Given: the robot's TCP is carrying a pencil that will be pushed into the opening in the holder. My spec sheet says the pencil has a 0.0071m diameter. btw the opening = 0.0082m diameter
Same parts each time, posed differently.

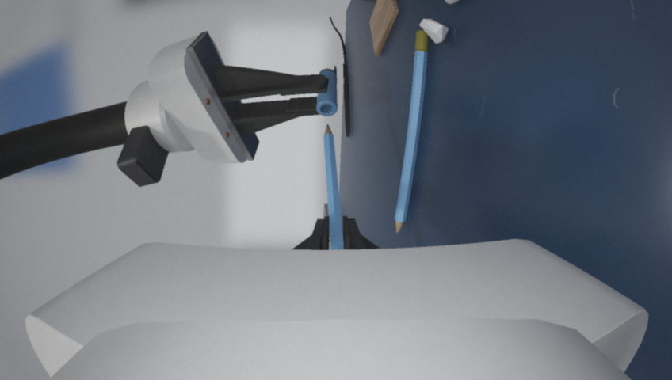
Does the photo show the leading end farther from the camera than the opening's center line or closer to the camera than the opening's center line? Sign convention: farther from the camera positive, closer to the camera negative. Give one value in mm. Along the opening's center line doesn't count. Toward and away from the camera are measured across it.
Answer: +9.6
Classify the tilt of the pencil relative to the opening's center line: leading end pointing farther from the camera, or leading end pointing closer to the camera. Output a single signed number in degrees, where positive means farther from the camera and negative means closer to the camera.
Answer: 0
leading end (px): (327, 124)

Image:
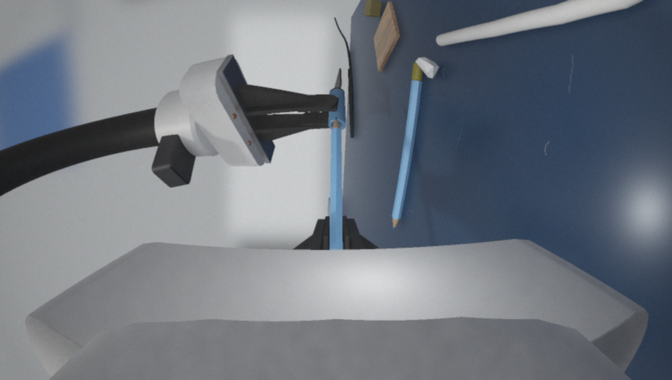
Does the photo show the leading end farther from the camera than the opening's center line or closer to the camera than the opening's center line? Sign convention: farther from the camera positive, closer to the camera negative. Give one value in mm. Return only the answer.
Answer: -27.9
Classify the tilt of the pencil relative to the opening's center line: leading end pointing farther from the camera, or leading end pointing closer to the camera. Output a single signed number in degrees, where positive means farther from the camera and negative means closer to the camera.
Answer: -3
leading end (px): (336, 117)

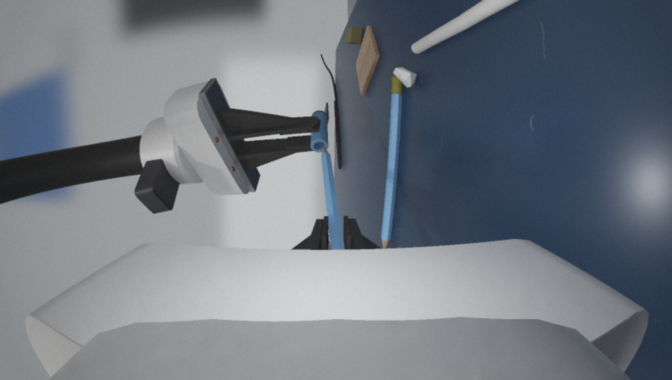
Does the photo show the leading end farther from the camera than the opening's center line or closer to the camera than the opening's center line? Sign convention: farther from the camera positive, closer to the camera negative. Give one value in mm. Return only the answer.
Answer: -6.3
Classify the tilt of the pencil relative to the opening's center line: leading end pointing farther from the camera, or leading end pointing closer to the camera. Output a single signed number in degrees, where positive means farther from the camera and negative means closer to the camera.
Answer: +10
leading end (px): (324, 147)

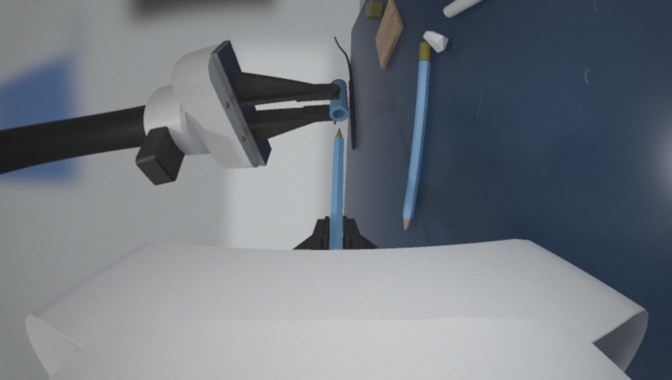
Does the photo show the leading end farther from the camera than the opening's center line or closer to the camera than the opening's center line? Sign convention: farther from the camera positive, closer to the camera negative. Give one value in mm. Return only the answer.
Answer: +2.7
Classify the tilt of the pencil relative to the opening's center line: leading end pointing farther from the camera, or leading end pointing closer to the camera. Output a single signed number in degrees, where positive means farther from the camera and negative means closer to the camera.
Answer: -2
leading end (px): (339, 128)

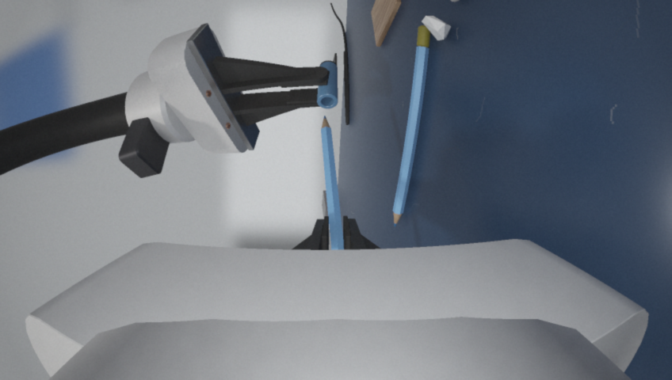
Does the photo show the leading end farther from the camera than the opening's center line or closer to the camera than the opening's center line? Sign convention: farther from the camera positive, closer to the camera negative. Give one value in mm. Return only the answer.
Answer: +3.6
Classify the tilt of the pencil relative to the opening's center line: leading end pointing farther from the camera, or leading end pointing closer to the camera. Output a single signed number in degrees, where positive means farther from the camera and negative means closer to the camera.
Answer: -3
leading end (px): (324, 115)

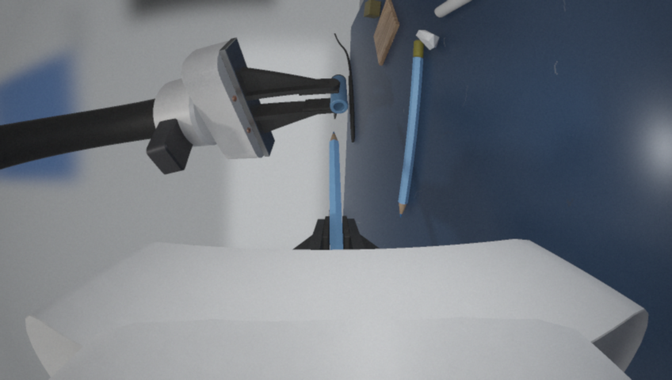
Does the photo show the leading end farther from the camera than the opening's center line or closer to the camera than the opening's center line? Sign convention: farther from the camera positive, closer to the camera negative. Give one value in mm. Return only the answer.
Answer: +0.8
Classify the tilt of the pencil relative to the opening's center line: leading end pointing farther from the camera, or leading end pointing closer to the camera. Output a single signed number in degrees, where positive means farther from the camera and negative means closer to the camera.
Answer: +2
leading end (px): (333, 131)

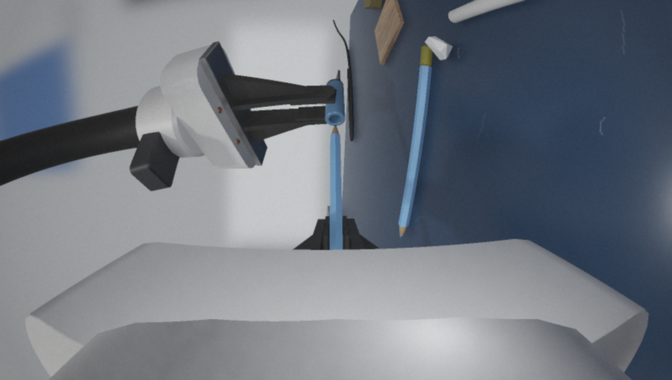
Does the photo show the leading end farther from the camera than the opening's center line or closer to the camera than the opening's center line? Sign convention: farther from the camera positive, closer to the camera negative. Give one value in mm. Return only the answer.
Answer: 0.0
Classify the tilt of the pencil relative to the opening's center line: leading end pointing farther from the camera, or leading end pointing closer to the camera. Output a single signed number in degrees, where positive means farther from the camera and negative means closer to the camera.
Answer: 0
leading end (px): (335, 124)
